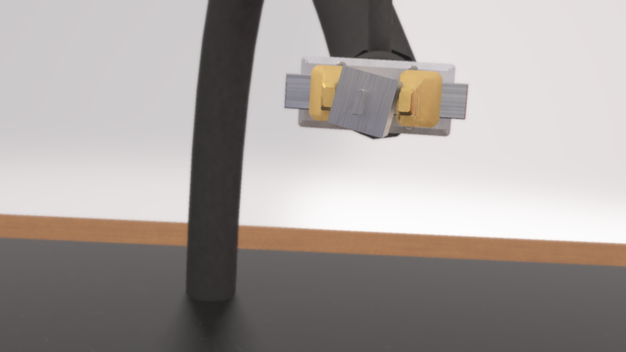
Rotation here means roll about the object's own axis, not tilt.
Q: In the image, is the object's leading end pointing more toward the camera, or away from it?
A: Toward

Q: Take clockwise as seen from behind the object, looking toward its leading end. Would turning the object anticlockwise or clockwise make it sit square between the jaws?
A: Clockwise

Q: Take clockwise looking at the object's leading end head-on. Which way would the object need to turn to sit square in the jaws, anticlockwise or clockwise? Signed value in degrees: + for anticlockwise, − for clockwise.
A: 12
